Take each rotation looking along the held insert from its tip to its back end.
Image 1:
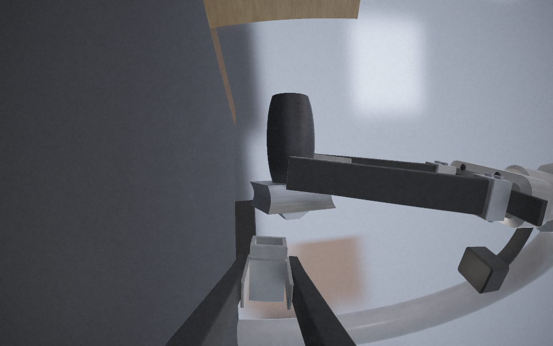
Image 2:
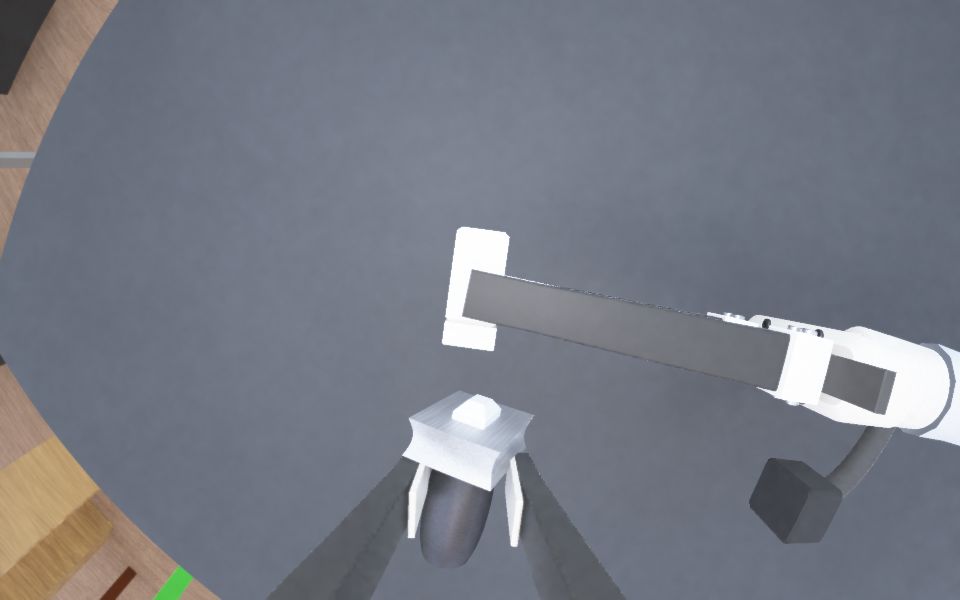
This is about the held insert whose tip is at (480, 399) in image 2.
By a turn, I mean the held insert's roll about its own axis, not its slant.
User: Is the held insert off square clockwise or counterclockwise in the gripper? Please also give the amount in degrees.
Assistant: 21° clockwise
